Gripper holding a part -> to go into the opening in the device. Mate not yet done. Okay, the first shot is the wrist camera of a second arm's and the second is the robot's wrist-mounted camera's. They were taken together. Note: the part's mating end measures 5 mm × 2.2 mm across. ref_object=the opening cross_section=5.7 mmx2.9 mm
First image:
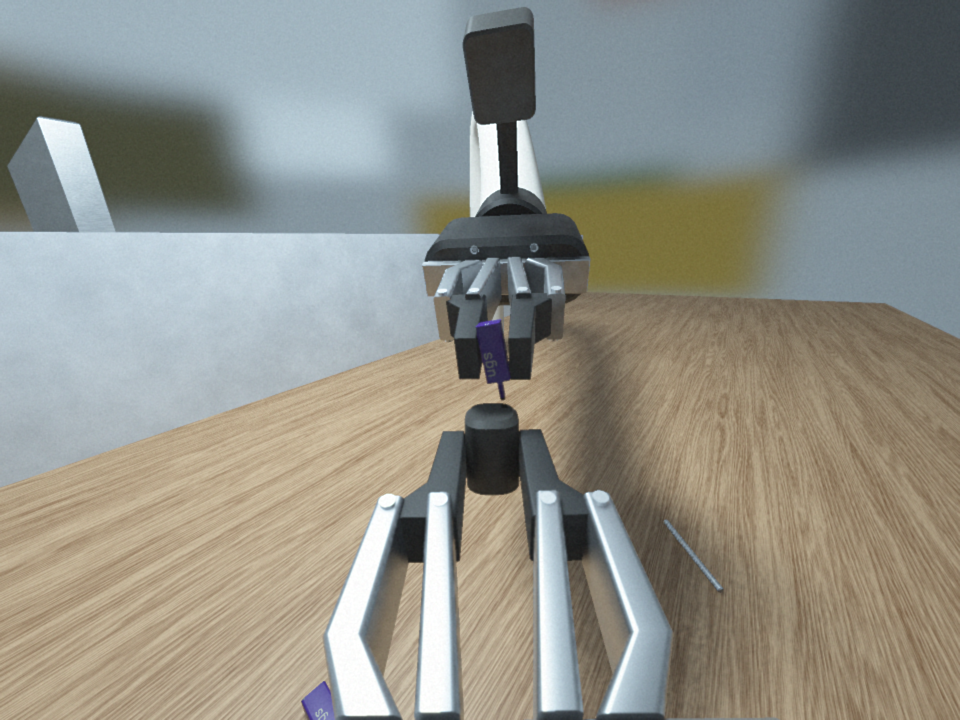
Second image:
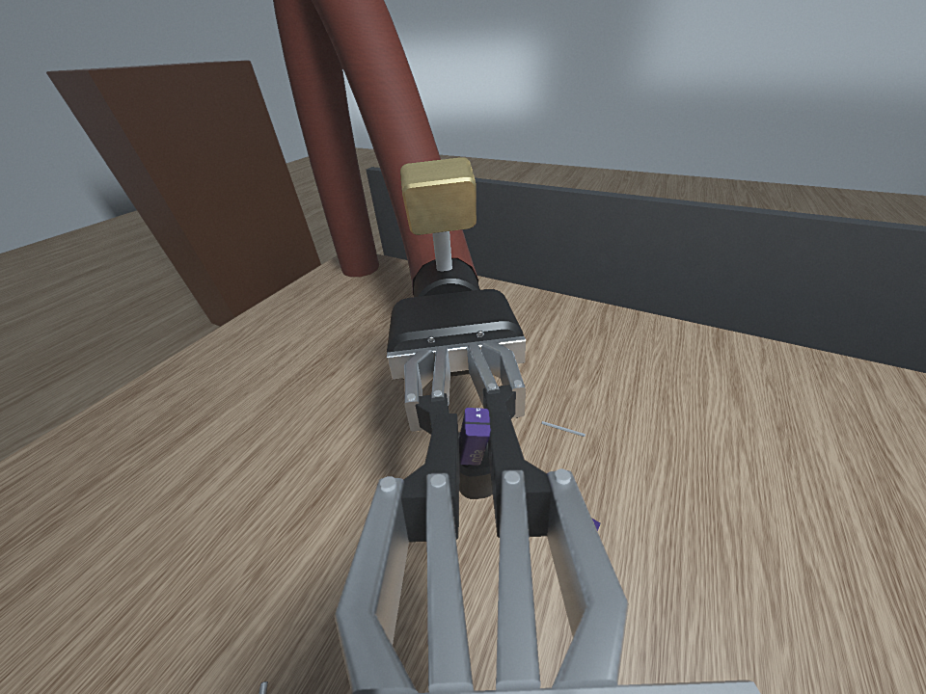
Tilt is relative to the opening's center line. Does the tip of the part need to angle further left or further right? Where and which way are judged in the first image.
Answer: Further left
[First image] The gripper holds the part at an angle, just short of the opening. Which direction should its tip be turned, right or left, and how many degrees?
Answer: Left, 10 degrees
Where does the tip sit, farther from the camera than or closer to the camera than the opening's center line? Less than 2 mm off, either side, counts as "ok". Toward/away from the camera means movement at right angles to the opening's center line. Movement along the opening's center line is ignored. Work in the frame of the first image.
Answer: ok
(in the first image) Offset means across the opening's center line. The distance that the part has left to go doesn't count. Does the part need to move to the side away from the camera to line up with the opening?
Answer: No
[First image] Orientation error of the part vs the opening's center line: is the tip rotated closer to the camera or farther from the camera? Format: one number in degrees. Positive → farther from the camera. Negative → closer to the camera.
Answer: 0
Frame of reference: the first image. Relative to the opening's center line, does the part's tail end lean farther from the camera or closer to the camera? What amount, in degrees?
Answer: 0 degrees
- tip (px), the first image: (503, 398)
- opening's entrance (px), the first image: (504, 406)
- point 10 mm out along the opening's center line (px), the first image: (504, 382)
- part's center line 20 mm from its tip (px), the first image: (494, 351)
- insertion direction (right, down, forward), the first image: [0.03, 0.97, 0.23]
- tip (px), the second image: (466, 460)
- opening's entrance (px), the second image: (465, 461)
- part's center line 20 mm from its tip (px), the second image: (473, 437)
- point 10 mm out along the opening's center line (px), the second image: (464, 450)
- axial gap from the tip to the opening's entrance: 2.8 mm
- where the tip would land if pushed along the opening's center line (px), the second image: (466, 463)
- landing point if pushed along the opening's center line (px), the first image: (503, 405)
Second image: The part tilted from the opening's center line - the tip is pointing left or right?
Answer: left
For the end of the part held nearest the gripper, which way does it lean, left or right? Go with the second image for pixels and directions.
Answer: right
